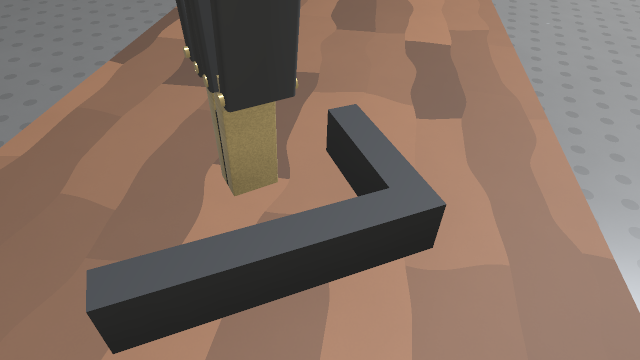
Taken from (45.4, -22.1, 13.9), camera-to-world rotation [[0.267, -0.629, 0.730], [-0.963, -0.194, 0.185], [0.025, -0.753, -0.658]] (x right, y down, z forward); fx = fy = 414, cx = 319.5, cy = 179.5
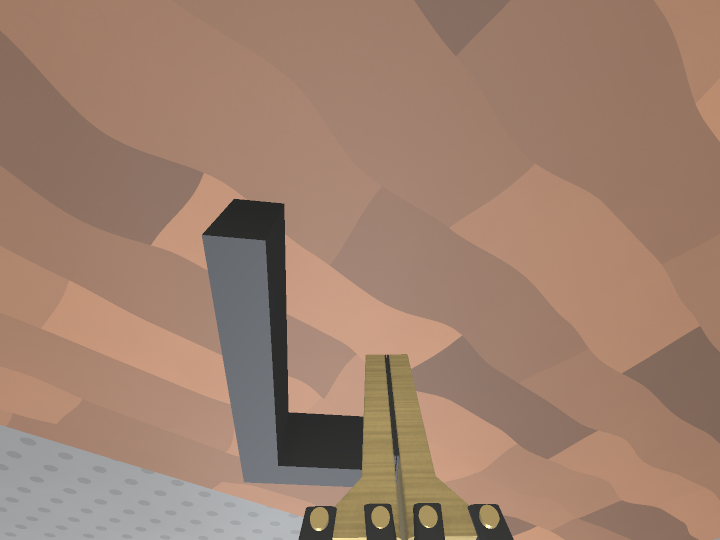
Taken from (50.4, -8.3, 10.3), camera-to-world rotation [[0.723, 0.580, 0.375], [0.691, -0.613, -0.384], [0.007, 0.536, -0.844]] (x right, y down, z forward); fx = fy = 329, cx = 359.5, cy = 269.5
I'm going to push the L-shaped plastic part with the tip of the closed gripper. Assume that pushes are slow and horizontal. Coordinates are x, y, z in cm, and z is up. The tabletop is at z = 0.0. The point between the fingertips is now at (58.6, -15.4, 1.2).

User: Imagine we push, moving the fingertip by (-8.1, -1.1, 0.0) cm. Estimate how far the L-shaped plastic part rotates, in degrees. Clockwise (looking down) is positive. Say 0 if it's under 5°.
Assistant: -23
